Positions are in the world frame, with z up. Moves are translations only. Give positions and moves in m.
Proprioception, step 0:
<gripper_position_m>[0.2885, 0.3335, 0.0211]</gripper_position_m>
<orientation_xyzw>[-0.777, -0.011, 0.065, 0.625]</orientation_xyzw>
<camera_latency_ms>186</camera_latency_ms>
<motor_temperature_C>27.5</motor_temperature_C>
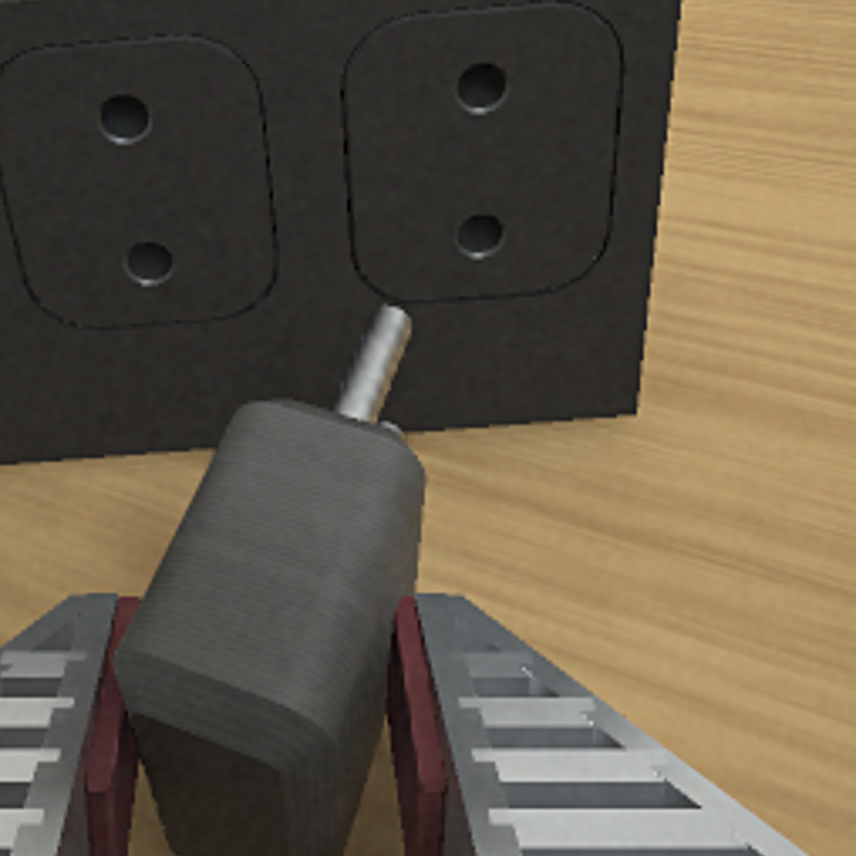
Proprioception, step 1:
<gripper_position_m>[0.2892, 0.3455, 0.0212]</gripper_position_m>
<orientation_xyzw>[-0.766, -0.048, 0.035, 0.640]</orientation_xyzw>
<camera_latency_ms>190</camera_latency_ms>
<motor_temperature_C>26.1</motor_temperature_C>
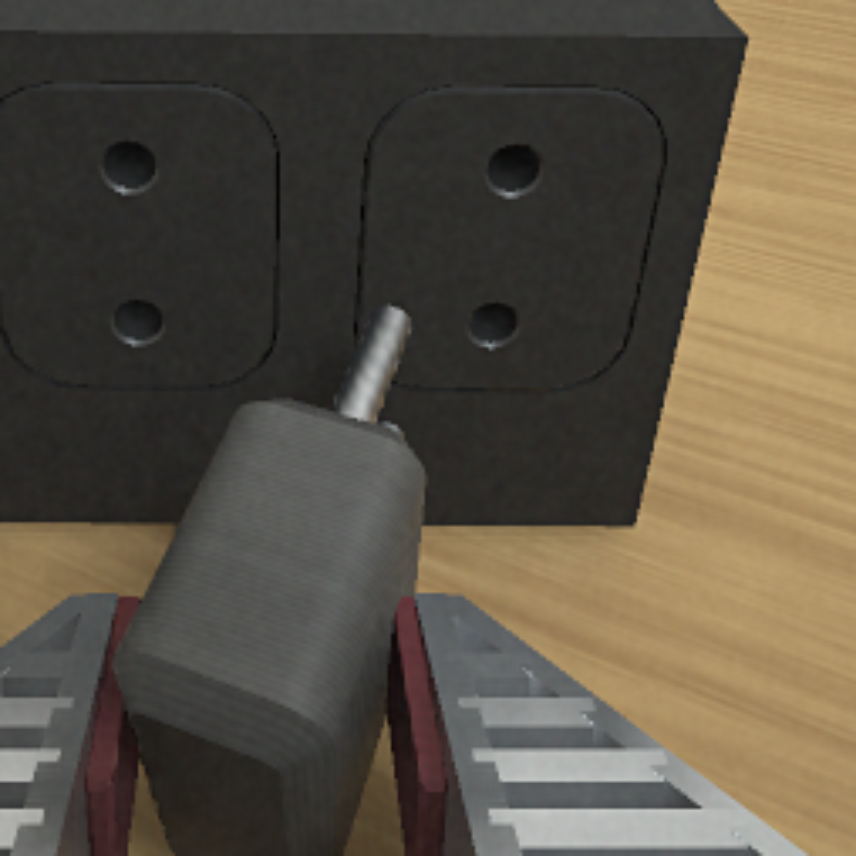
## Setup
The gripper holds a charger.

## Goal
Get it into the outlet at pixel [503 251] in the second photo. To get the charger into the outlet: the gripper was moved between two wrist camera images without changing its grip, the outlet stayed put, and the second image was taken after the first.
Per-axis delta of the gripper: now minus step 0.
[0.0007, 0.0120, 0.0001]
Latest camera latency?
190 ms
